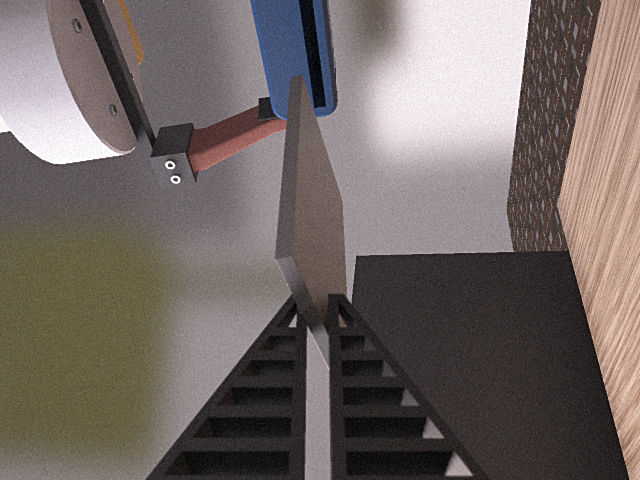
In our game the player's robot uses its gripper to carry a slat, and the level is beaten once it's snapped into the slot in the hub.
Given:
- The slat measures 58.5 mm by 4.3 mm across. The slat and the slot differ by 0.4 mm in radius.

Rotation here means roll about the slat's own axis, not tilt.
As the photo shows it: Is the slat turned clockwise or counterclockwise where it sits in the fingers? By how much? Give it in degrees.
Counterclockwise, 16 degrees

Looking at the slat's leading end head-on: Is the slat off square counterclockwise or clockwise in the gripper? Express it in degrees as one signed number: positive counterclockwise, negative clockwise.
-16

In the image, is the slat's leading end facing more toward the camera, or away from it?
Away
